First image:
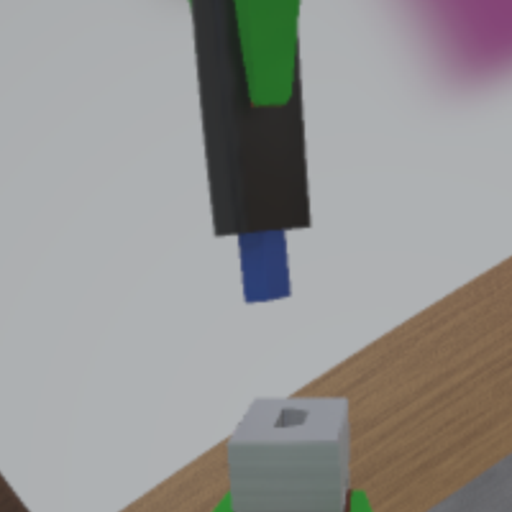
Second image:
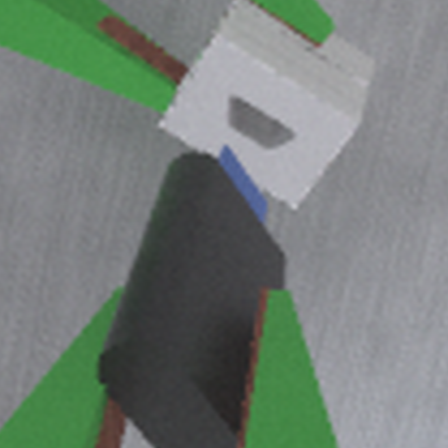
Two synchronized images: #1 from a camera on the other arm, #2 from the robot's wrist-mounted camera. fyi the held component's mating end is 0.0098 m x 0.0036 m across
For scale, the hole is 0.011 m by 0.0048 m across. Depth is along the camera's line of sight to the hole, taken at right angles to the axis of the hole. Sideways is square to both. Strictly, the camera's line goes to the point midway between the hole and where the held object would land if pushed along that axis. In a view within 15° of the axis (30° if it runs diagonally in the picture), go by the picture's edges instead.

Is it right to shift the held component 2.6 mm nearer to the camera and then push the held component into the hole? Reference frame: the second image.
Not yet. That move goes the wrong way. Swing the held component's back end 5 degrees to the left and 4 degrees further from the camera, pivoting on its leading end. Twist it 27 degrees anticlockwise, as seen from its back end. Shift the held component 2.6 mm further from the camera. Then guide it straight in.
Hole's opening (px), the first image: (292, 417)
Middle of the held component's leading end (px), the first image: (271, 299)
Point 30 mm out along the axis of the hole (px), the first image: (286, 236)
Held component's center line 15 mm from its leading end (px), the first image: (262, 206)
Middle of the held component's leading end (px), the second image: (236, 179)
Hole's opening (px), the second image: (256, 125)
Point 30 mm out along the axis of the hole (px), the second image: (211, 236)
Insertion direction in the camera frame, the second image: [0.09, -0.54, 0.83]
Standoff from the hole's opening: 20.0 mm
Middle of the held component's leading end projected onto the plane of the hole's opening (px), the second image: (264, 110)
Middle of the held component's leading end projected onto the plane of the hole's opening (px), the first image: (276, 418)
